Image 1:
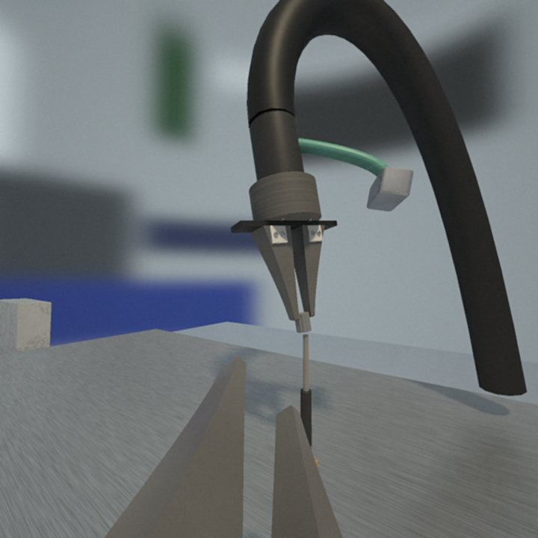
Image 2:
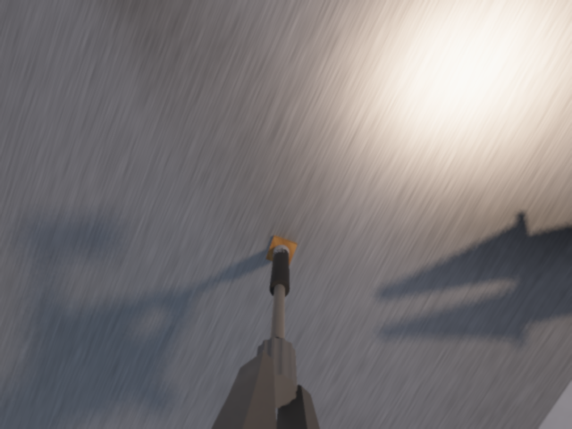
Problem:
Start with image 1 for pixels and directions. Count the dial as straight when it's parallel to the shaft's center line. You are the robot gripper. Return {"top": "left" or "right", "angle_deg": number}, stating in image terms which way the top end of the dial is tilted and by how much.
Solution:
{"top": "left", "angle_deg": 9}

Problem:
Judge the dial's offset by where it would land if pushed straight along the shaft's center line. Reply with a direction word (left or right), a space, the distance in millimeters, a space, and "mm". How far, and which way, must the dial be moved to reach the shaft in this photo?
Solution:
right 1.7 mm

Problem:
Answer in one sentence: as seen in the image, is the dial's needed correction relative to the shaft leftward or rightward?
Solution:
Its needed correction is rightward.
